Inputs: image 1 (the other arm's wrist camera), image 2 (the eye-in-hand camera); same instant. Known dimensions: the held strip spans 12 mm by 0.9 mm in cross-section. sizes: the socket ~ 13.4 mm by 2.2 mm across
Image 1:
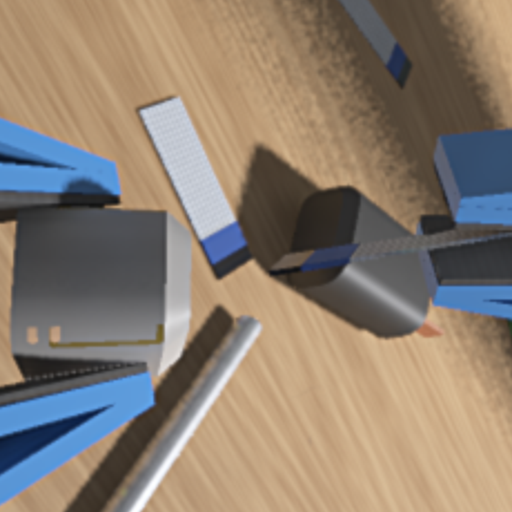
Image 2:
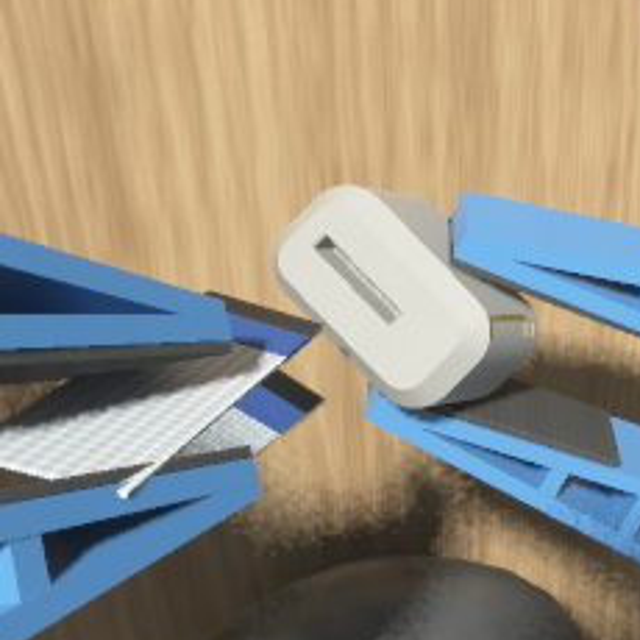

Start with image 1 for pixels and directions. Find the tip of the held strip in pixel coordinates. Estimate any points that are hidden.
[278, 265]
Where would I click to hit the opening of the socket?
[183, 303]
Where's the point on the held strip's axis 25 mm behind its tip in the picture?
[466, 234]
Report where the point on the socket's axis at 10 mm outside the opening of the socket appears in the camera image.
[270, 302]
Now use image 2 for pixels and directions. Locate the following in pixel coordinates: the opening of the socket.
[355, 280]
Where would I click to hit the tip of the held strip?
[266, 310]
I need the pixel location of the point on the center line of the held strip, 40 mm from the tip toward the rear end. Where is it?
[45, 473]
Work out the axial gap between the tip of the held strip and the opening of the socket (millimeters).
11.0 mm
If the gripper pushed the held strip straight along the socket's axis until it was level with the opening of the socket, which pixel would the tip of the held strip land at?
[327, 310]
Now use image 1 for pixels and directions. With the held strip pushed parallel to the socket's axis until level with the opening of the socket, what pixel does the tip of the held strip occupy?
[184, 264]
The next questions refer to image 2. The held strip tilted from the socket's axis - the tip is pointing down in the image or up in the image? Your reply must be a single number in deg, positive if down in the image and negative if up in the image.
-19
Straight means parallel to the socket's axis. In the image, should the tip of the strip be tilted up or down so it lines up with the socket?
down
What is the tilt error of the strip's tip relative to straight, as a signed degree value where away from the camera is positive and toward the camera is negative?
+12°
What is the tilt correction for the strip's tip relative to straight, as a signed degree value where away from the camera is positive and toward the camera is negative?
-12°
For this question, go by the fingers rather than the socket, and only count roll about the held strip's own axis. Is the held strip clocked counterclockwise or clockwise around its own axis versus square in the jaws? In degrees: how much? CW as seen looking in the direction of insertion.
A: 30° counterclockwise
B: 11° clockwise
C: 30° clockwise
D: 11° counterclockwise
C
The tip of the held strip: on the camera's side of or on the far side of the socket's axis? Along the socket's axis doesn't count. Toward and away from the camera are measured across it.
far side
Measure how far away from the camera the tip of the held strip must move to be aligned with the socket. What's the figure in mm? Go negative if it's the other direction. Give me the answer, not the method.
-3.6
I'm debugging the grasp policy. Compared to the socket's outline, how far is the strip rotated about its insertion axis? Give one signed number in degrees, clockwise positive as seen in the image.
-24°
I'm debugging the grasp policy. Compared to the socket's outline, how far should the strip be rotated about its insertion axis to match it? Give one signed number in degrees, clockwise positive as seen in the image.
24°
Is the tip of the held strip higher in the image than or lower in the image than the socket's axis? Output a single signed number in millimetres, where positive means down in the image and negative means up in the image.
3.7
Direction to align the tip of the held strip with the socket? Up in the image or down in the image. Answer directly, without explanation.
up
